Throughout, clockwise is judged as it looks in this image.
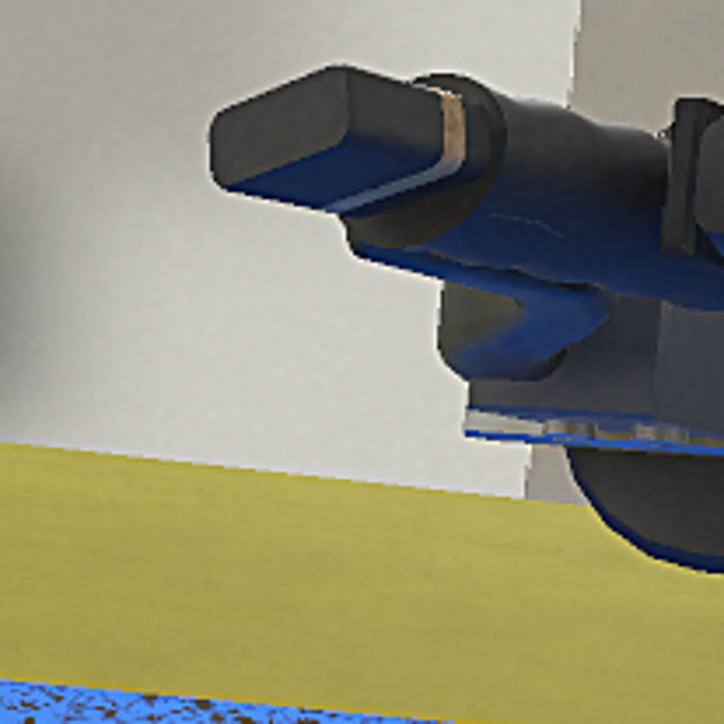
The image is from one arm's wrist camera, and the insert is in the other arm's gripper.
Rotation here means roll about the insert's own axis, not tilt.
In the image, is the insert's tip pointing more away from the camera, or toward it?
toward
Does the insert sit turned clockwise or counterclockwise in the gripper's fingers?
counterclockwise
